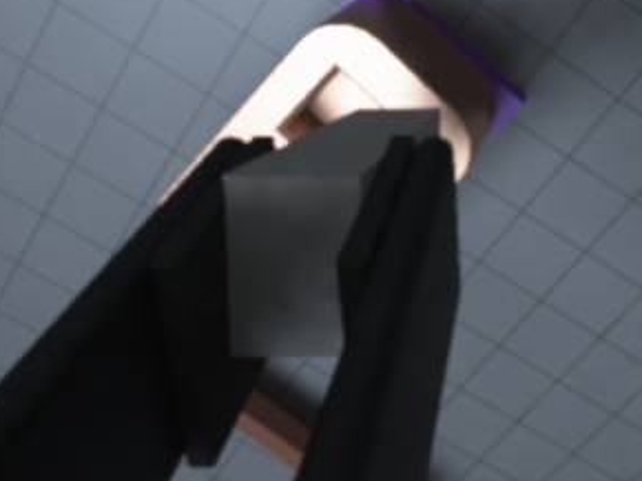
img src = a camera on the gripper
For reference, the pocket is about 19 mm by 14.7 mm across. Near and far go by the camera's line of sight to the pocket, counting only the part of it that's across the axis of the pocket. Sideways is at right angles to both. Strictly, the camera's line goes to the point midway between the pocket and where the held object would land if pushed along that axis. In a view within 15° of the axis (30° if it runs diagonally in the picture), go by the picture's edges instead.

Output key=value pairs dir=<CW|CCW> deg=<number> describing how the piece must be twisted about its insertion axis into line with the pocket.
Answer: dir=CCW deg=45
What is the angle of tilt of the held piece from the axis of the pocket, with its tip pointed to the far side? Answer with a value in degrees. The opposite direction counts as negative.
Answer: +17
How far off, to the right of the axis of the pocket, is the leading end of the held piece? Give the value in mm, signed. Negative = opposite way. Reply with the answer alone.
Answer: +8
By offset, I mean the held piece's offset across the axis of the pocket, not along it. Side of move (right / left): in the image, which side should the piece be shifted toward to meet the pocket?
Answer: Left
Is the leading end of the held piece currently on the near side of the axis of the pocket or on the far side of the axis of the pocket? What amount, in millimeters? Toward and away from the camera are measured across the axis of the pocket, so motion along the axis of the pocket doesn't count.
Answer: Near side, 10 mm
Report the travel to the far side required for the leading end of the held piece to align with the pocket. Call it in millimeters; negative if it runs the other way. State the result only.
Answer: +10
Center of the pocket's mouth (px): (353, 141)
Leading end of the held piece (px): (401, 161)
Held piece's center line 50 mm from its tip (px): (297, 264)
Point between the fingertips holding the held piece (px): (342, 221)
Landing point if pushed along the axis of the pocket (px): (425, 127)
